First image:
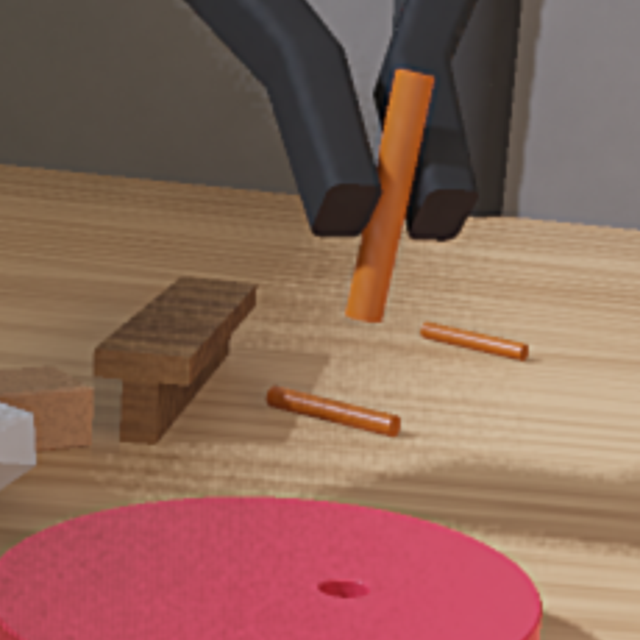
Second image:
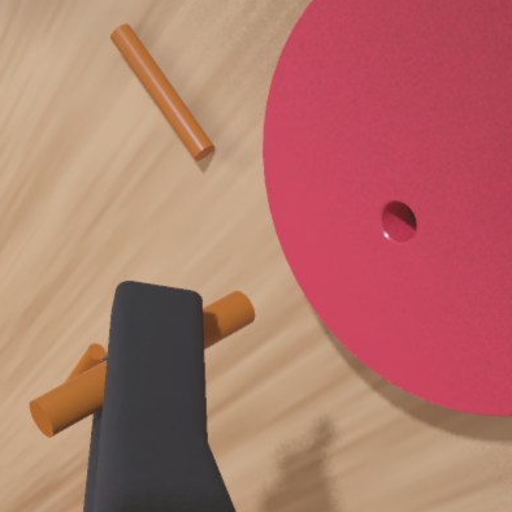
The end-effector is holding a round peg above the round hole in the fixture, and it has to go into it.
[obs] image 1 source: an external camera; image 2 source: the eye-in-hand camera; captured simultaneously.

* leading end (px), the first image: (363, 318)
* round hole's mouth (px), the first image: (344, 587)
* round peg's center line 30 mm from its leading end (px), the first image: (411, 93)
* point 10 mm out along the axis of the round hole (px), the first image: (350, 518)
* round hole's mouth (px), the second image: (397, 222)
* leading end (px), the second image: (242, 307)
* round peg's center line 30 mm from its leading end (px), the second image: (59, 409)
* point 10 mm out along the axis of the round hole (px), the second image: (358, 241)
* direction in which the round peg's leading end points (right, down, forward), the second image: [0.76, -0.43, 0.49]
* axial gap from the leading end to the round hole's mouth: 37 mm
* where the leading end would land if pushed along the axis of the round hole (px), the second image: (404, 228)
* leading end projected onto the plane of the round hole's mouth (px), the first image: (342, 583)

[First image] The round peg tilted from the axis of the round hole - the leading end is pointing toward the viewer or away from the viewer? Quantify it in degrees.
toward, 1°

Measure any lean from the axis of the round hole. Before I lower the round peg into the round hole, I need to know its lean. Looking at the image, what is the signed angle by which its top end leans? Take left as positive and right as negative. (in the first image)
-7°

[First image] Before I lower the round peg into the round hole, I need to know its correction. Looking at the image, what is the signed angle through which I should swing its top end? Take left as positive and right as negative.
7°

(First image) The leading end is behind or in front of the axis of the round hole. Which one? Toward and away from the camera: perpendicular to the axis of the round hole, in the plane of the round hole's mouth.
behind

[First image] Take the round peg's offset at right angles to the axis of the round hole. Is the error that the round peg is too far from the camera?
Yes
